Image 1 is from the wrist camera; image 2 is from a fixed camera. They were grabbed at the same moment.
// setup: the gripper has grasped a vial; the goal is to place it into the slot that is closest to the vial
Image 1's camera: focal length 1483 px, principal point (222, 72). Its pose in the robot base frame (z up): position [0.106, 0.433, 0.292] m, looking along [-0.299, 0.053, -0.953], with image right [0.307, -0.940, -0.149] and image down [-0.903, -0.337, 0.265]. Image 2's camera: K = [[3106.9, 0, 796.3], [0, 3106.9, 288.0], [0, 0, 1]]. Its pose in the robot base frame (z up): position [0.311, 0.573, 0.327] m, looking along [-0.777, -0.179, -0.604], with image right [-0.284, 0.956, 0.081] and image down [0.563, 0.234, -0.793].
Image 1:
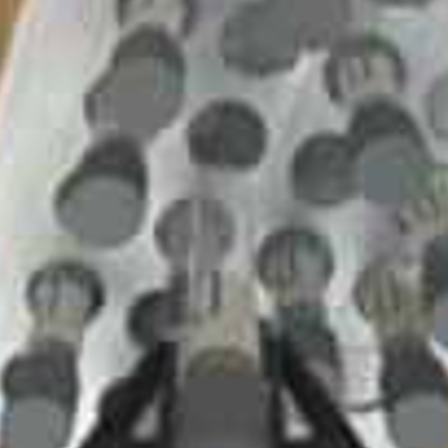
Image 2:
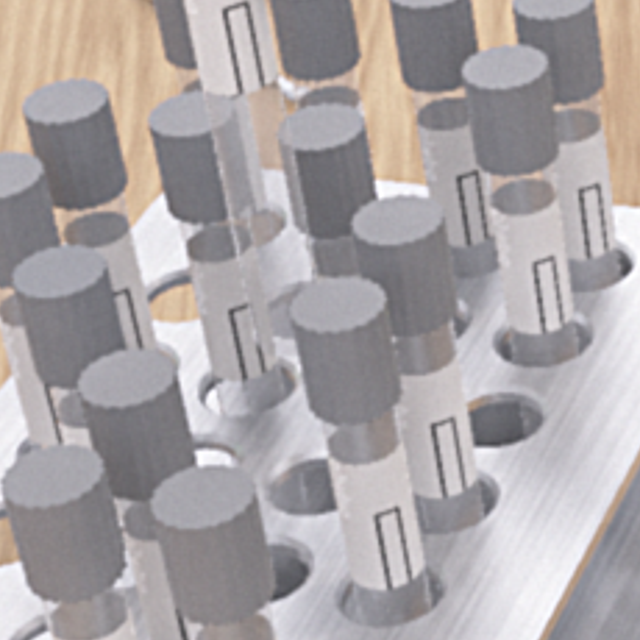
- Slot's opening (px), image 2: (316, 482)
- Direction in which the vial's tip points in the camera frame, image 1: [0.00, -0.31, 0.95]
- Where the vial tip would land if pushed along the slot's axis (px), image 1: (222, 131)

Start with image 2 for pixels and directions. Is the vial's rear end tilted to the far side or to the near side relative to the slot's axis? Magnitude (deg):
0 degrees
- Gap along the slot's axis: 24.9 mm

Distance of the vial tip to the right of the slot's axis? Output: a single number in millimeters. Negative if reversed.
0.5

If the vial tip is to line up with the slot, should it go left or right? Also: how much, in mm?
0.5 mm left
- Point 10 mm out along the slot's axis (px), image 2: (305, 423)
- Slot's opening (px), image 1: (227, 139)

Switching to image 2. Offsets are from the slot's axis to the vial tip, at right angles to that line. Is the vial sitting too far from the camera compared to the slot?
No

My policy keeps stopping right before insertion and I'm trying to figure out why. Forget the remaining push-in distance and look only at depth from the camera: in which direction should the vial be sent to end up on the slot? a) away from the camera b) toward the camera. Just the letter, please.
a
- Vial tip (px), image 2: (292, 338)
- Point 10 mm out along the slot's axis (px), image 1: (227, 161)
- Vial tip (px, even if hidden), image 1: (222, 187)
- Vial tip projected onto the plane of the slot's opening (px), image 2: (322, 488)
